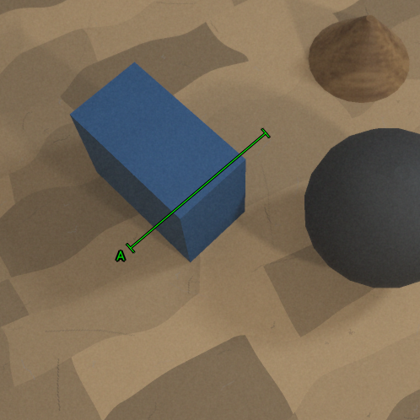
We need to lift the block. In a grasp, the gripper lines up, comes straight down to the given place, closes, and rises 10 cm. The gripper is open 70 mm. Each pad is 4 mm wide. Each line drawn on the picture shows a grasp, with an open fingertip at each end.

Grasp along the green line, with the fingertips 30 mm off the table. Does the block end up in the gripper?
Yes.
